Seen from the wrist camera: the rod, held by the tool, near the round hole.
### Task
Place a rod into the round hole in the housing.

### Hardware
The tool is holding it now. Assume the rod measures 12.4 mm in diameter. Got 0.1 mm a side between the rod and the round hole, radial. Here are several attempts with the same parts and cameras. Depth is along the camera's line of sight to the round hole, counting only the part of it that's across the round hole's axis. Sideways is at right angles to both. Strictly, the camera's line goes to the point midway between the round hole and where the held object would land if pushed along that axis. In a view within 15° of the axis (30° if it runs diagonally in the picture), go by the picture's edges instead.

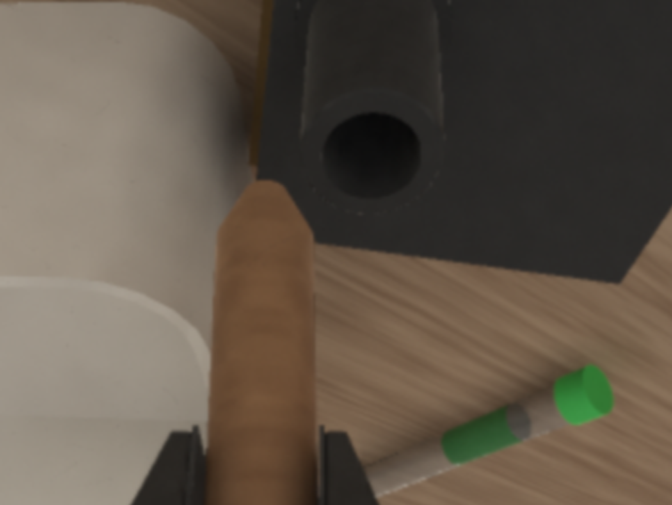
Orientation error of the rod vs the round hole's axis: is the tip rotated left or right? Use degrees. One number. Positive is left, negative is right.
3

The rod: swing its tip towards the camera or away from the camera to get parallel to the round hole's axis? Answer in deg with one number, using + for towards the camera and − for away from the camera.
-5

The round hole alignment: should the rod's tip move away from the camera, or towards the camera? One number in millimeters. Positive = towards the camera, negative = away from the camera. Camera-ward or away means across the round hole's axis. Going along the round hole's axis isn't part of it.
4.7

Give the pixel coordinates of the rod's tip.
[265, 197]

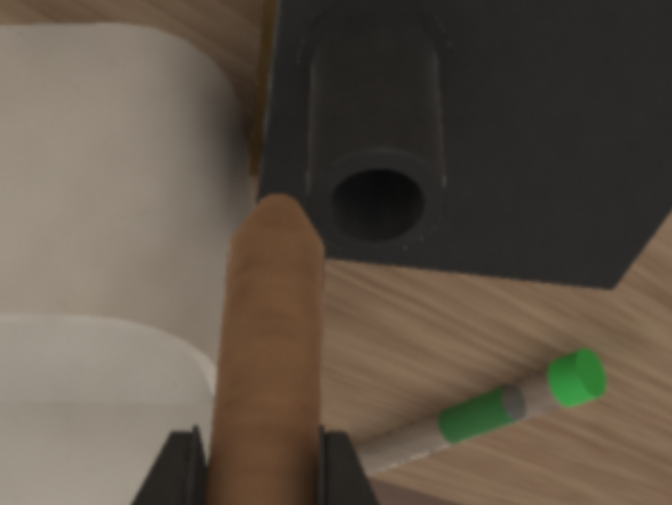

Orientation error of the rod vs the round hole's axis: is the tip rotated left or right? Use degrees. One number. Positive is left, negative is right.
0

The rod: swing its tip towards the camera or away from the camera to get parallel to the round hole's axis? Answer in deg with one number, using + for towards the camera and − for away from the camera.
2

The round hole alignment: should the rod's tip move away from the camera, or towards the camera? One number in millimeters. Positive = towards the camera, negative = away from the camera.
0.6

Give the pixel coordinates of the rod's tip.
[279, 211]

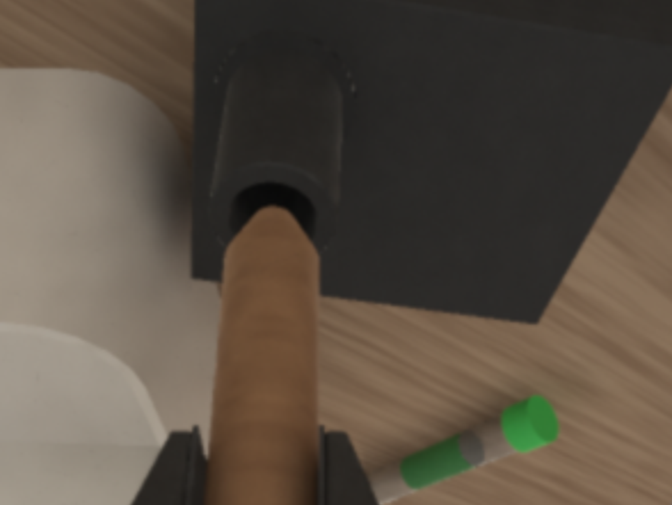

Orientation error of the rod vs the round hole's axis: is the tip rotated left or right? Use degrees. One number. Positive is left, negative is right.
2

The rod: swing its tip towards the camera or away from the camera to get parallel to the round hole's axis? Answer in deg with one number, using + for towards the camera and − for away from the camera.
0

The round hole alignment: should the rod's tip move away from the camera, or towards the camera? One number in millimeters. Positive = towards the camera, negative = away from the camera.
-2.6

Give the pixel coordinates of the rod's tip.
[273, 225]

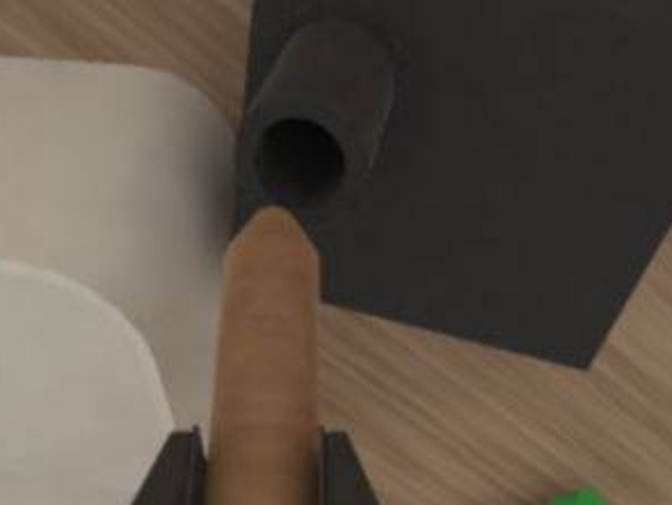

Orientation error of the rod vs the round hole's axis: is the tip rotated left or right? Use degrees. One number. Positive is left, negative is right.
14

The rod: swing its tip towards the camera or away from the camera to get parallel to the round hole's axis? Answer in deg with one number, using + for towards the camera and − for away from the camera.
-5

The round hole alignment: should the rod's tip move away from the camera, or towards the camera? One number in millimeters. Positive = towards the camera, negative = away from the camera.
6.5

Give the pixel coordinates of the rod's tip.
[273, 225]

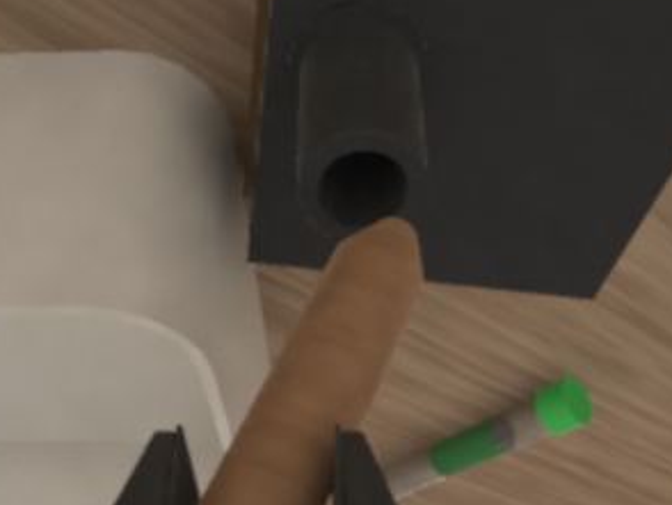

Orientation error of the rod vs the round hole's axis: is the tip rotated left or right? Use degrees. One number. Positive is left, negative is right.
-21

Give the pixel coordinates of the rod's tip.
[396, 236]

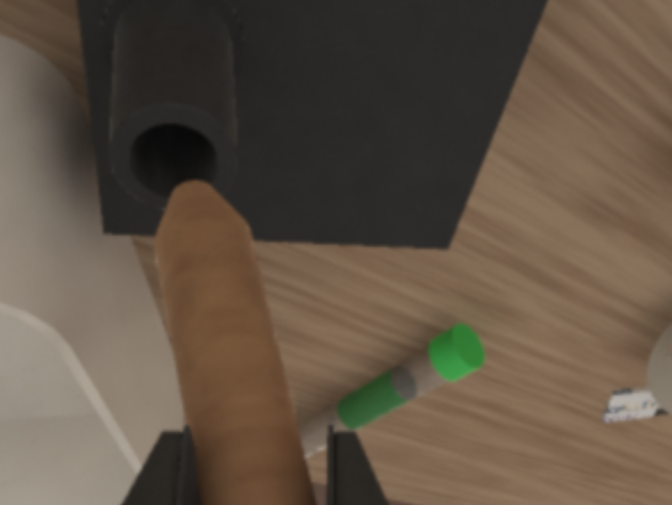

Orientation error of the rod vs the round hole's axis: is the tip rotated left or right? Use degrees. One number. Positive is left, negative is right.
9

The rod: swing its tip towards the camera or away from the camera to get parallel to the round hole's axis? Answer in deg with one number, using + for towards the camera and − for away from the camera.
-4

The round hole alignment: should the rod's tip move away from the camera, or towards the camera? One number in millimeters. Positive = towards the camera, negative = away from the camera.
-5.9

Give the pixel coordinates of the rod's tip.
[193, 198]

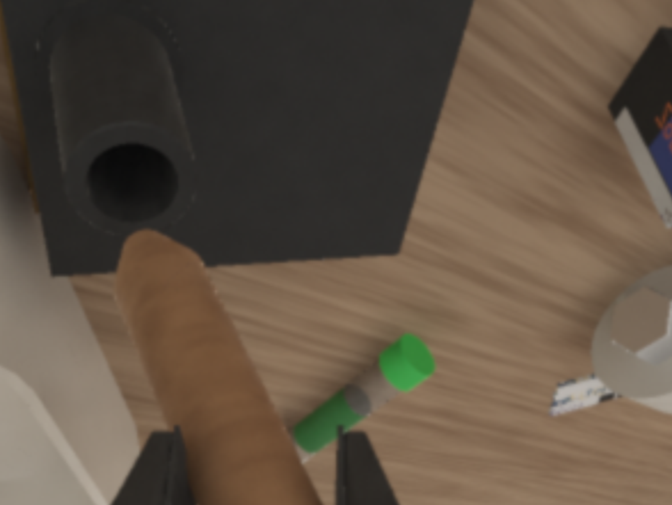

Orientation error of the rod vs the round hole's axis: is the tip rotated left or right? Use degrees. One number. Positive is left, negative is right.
9

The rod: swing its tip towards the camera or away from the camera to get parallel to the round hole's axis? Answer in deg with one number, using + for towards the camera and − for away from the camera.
3

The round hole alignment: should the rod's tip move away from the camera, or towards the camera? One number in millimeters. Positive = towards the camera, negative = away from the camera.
2.7

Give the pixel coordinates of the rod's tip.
[144, 248]

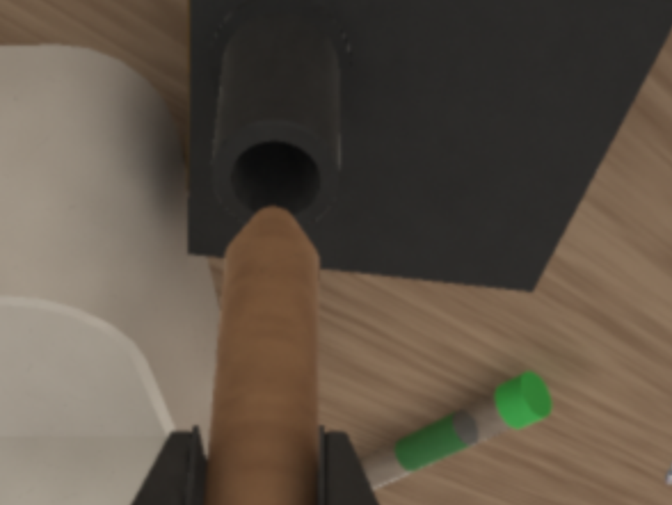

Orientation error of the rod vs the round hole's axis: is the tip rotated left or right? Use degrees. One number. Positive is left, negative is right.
0

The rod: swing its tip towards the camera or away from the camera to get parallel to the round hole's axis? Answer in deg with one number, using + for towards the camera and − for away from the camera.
0

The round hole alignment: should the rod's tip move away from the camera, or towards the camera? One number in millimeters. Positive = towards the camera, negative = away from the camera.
0.0

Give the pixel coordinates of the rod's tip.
[273, 225]
